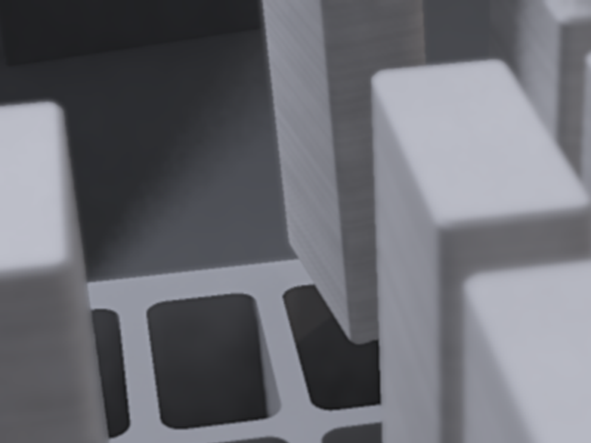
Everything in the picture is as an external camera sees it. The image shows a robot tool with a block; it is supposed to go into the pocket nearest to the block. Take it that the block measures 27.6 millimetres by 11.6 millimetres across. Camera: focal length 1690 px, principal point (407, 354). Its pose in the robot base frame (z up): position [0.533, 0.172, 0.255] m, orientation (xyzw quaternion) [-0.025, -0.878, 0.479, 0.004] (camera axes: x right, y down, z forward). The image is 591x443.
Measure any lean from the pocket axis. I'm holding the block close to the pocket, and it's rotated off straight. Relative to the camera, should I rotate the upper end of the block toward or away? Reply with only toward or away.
away
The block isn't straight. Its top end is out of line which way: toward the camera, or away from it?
toward
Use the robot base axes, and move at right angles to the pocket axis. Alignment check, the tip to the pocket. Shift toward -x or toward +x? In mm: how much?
+x, 1.5 mm
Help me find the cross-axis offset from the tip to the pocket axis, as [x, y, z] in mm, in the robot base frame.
[1.5, 1.6, 0.0]
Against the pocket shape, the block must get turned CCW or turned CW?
CW
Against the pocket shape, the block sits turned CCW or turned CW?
CCW
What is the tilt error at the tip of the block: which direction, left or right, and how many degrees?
Right, 2°
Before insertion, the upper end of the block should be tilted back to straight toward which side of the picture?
Right
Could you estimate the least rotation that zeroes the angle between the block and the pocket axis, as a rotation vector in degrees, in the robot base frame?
[2, -2, 0]
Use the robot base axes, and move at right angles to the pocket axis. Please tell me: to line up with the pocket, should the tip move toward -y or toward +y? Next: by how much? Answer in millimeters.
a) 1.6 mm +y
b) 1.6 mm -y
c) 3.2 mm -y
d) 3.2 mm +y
a
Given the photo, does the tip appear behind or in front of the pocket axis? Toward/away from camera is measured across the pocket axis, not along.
Behind
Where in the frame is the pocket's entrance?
(352, 340)
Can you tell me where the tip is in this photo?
(361, 281)
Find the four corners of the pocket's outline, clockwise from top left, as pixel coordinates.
(279, 287), (386, 275), (432, 398), (313, 413)
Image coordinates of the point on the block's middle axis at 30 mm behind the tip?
(343, 66)
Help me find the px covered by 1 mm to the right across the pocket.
7.7
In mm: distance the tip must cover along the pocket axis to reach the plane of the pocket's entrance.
7.8 mm
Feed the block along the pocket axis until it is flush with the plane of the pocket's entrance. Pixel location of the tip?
(363, 333)
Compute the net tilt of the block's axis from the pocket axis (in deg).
3°
